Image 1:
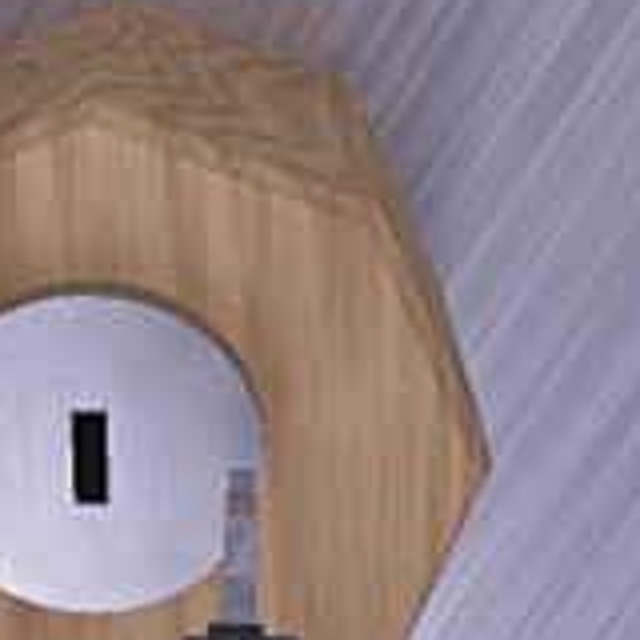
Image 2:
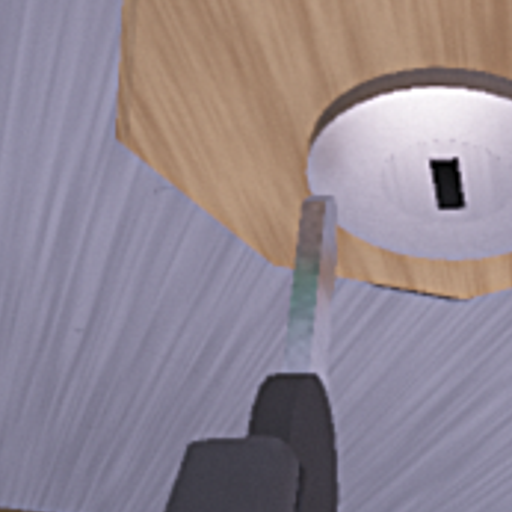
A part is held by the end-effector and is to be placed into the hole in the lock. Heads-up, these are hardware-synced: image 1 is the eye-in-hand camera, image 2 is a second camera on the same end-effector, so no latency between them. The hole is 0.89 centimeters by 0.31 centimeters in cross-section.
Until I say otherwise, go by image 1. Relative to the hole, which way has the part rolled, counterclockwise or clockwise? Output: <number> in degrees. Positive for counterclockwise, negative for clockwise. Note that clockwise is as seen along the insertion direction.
-1
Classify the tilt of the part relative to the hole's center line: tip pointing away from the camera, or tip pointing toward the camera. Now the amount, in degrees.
toward, 1 degree
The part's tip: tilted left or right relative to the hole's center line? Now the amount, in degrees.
right, 1 degree
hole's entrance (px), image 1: (90, 457)
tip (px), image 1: (243, 482)
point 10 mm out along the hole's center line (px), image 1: (75, 537)
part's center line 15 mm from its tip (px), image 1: (239, 617)
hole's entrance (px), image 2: (447, 184)
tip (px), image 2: (324, 202)
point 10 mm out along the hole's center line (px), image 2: (445, 263)
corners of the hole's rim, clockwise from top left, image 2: (428, 157), (458, 157), (466, 208), (437, 209)
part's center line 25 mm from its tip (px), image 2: (302, 422)
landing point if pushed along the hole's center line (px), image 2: (326, 183)
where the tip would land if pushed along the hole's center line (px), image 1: (243, 463)
